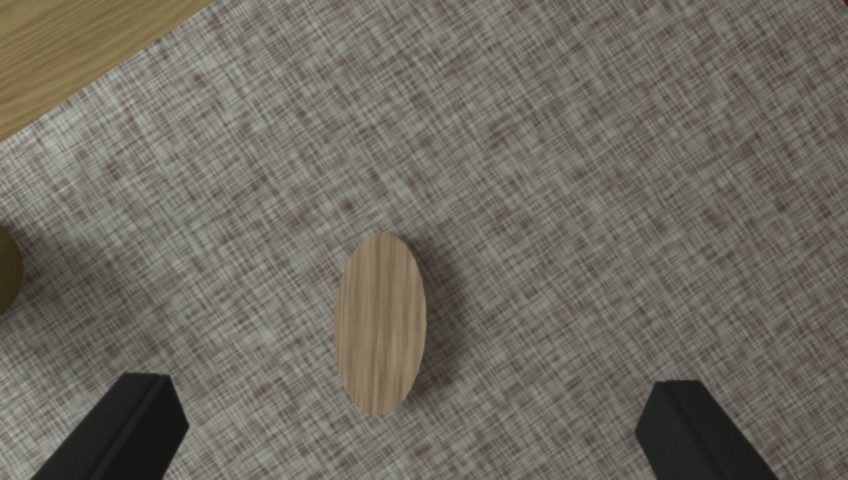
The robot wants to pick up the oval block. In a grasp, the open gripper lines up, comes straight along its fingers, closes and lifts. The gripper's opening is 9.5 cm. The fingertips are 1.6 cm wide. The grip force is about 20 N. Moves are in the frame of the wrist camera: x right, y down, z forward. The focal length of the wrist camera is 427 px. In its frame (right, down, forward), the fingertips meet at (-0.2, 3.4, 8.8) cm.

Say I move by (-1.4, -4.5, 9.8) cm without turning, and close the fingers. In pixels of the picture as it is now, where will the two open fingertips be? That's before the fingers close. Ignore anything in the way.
(278, 212) and (496, 216)

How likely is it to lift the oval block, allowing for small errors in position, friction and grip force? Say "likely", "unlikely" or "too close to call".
unlikely
